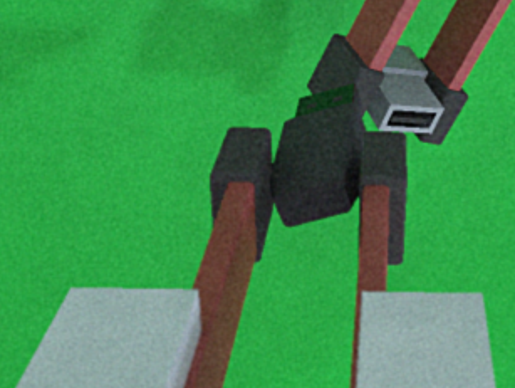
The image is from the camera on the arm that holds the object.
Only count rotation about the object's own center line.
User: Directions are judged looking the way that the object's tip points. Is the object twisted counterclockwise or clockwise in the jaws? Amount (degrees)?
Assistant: 19° counterclockwise
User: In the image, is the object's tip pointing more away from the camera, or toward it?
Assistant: away
